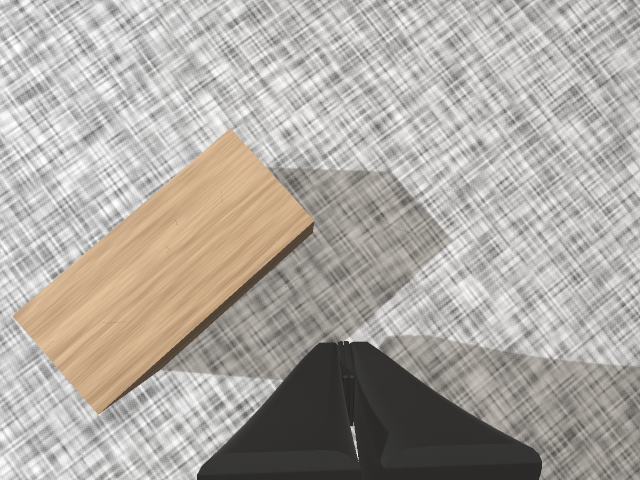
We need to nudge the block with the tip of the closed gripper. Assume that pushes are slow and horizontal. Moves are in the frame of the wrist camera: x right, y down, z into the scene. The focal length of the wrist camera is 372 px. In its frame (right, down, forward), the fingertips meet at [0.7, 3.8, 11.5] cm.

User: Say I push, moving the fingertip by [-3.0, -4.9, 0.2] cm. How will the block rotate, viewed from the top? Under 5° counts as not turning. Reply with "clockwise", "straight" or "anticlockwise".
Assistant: anticlockwise

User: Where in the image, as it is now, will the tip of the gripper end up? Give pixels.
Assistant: [247, 207]

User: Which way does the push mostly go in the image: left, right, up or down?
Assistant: up

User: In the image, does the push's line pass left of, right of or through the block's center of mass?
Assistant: Right of it
